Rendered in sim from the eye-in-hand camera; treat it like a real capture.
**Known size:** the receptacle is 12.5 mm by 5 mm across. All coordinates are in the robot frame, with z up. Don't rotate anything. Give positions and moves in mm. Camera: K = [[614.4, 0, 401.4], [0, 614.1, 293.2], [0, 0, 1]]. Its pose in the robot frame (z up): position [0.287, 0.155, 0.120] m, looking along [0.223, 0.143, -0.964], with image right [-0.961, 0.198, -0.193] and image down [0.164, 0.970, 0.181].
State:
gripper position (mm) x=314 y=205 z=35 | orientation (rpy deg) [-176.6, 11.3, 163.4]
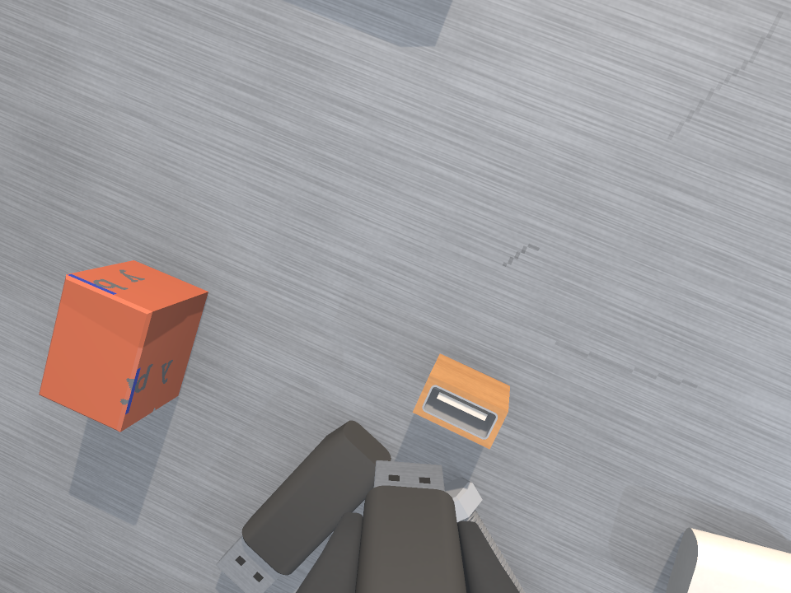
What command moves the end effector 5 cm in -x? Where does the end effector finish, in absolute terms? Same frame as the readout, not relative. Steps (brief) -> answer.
Now at x=314 y=205 z=35
Move by x=-50 y=0 z=0
x: 314 - 50 = 264
y: 205 + 0 = 205
z: 35 + 0 = 35
Final answer: x=264 y=205 z=35
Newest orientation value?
[-176.6, 11.3, 163.4]
